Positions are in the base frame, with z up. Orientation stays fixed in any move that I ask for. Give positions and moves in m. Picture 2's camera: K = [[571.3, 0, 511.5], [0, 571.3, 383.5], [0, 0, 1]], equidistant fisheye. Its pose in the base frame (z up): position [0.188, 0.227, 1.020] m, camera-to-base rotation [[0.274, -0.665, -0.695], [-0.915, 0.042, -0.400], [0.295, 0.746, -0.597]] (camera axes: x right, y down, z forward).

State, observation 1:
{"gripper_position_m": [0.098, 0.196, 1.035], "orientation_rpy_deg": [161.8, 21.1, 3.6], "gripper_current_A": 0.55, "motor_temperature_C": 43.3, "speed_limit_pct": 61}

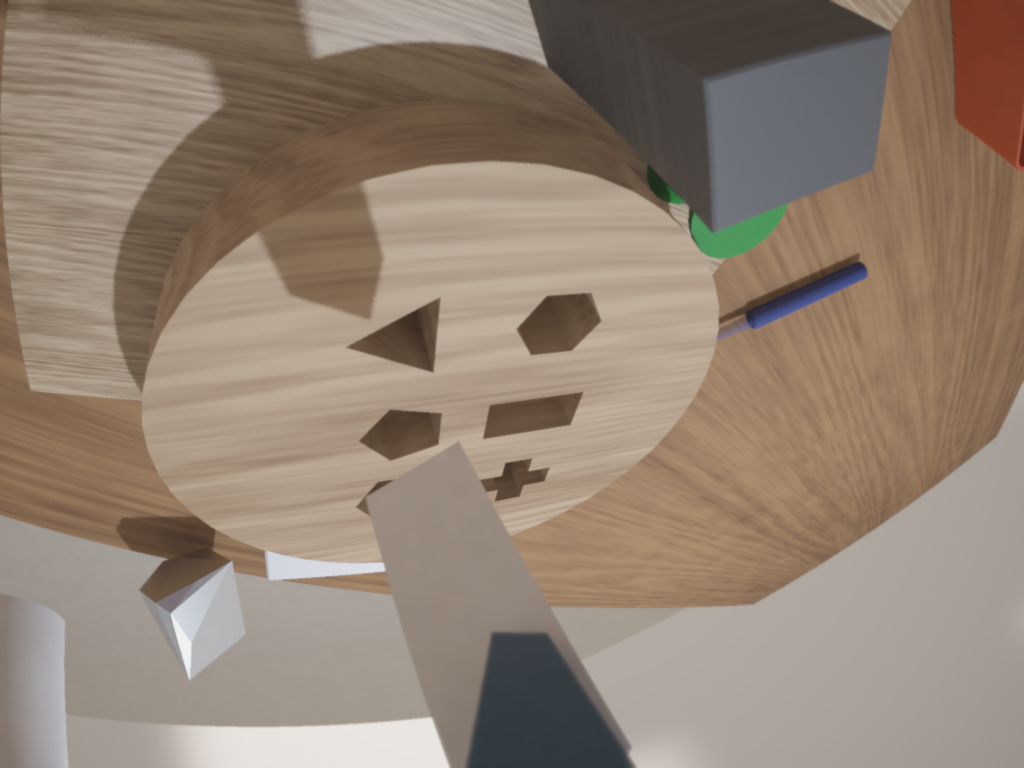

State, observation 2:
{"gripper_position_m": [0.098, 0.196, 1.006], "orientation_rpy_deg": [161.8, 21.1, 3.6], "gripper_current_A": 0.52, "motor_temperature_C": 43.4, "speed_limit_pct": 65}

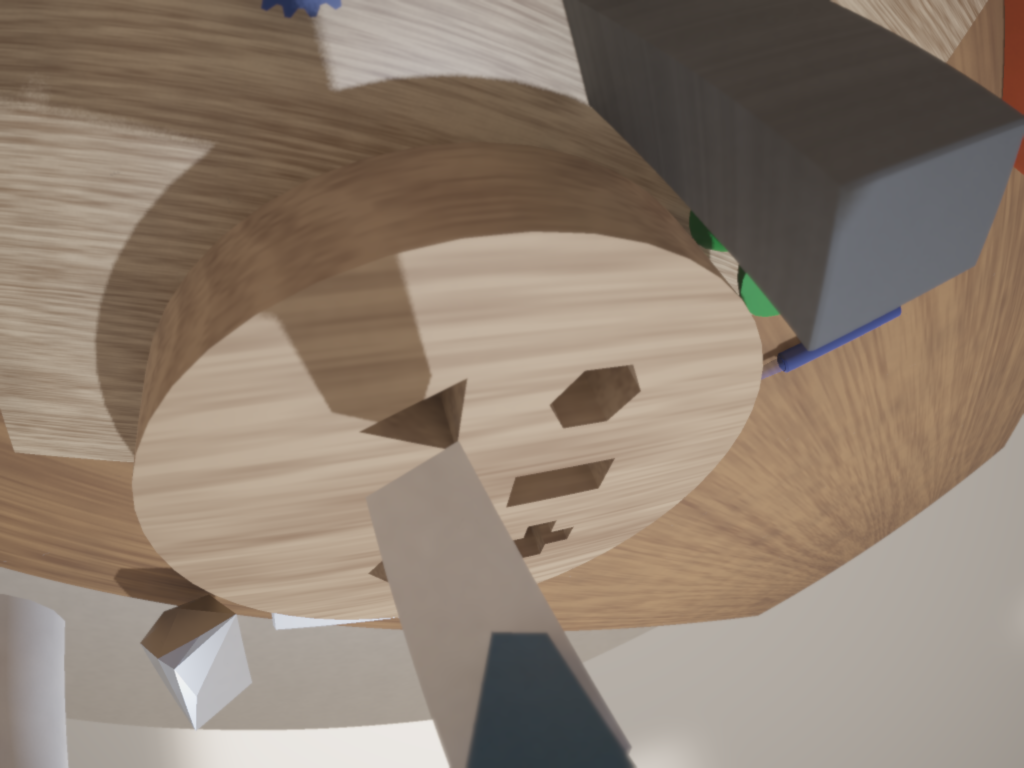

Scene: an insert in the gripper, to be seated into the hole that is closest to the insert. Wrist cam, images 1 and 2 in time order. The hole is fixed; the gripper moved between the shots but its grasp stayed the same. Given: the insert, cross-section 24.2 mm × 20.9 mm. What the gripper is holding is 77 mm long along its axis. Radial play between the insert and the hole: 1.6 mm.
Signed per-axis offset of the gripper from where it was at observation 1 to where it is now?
[0.000, 0.000, -0.029]
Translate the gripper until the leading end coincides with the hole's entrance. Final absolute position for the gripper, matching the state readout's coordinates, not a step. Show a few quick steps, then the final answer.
Now at [0.098, 0.196, 1.006]
Move by [0.000, -0.004, -0.018]
x: 0.098 + 0.000 = 0.098
y: 0.196 - 0.004 = 0.192
z: 1.006 - 0.018 = 0.988
So: [0.098, 0.192, 0.988]
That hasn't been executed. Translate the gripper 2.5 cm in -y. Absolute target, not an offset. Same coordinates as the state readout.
[0.098, 0.171, 1.006]
